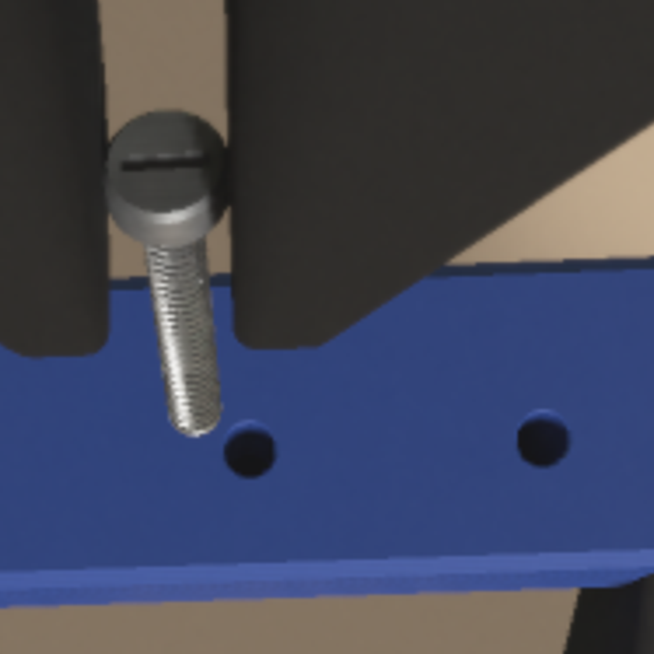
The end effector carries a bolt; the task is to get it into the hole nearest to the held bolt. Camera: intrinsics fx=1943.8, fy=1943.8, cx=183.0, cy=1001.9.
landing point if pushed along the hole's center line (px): x=202, y=458
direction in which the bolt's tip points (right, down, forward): [0.07, 0.22, 0.97]
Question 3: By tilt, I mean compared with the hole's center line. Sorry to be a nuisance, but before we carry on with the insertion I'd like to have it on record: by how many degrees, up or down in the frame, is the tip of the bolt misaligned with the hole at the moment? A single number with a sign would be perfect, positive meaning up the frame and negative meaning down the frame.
-20°
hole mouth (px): x=249, y=449
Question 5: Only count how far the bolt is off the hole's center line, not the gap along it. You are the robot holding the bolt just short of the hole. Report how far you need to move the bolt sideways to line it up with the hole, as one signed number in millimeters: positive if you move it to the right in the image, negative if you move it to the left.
+3.0 mm
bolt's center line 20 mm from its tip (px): x=167, y=185
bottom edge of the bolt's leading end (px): x=194, y=438
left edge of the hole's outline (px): x=224, y=449
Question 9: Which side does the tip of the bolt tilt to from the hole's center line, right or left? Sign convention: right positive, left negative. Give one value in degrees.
2
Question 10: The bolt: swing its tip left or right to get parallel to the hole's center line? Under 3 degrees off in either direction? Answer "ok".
ok
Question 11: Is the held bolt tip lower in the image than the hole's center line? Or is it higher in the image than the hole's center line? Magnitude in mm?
lower, 0.5 mm
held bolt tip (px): x=195, y=413
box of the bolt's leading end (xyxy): [168, 388, 222, 437]
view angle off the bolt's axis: 30 degrees
